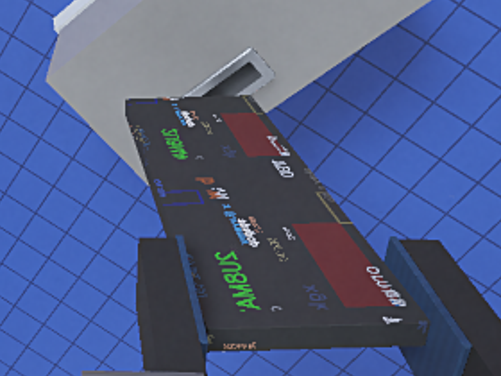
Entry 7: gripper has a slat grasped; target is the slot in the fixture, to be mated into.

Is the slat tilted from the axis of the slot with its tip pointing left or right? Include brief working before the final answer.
Tip at [187, 104]
50 mm back along its center line: [237, 195]
If it were straight, that would be at [203, 201]
The difference has a component of 34.9 px right
At about 4.64 px/mm, that's 34.9 / 4.64 = 7.5 mm
Its tail end leans asin(7.5 / 50) = 9° that way, so its tip points left
Final answer: left
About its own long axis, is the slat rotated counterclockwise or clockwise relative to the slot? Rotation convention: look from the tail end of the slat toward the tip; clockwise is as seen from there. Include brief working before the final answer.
Across its tip, its midline runs from [125, 106] to [249, 102]
Matched to the slot, that would run from [140, 143] to [237, 64]
So it's rolled about 42° clockwise
Final answer: clockwise
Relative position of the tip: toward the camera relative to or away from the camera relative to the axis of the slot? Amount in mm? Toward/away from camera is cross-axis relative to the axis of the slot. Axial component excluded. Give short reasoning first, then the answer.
Tip at [187, 104], slot at [204, 105]
Gap along the axis ≈ 10.4 mm
Pushed straight in, it lands at [185, 89]
Its miss has a component of 18.8 px toward the camera
Scale that way ≈ 2.98 px/mm
Offset = 18.8 / 2.98 = 6.3 mm
Final answer: toward, 6.3 mm
